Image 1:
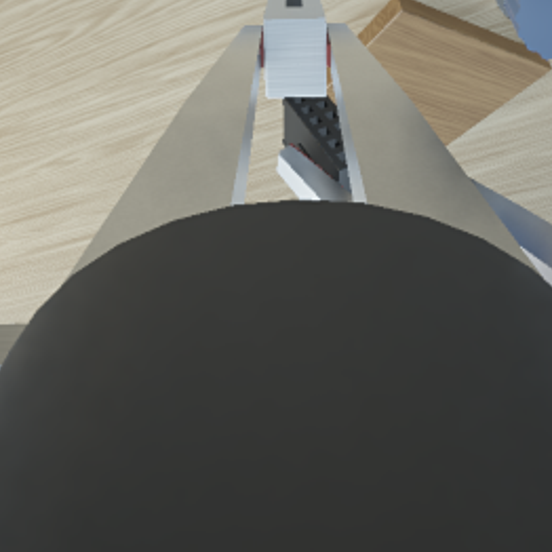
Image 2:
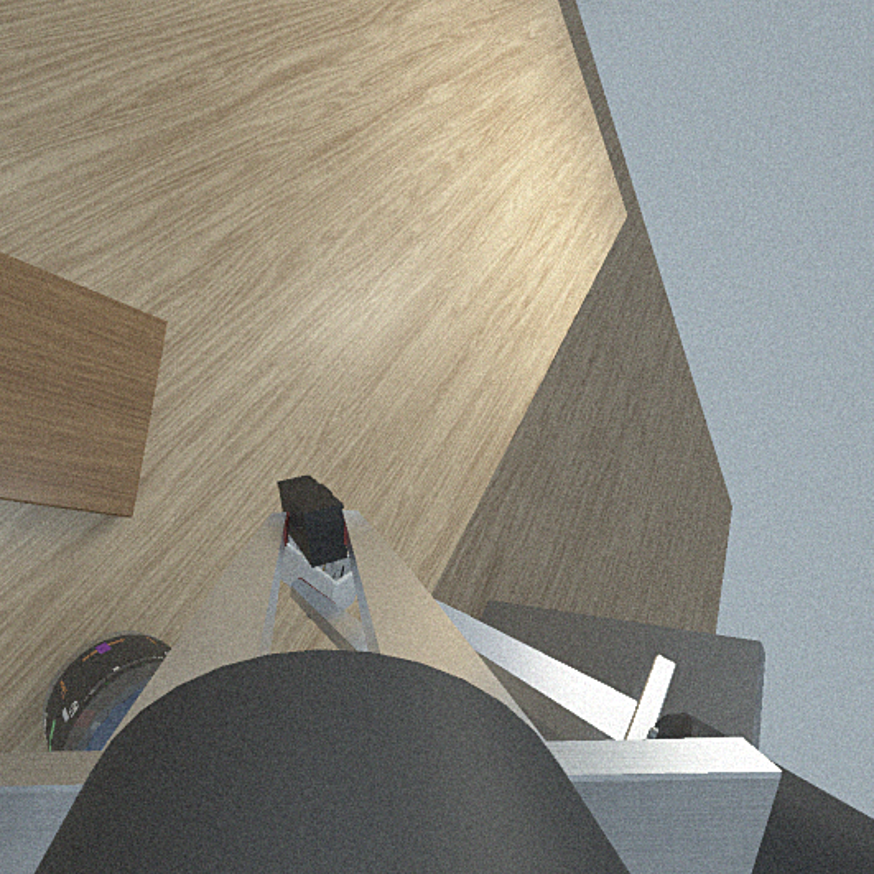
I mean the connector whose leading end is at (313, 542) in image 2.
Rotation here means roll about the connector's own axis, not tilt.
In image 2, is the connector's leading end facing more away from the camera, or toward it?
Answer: away
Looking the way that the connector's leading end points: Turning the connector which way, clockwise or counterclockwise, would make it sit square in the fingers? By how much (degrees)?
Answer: clockwise, 18 degrees
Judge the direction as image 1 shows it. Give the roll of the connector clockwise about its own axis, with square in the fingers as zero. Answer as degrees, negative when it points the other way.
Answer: 18
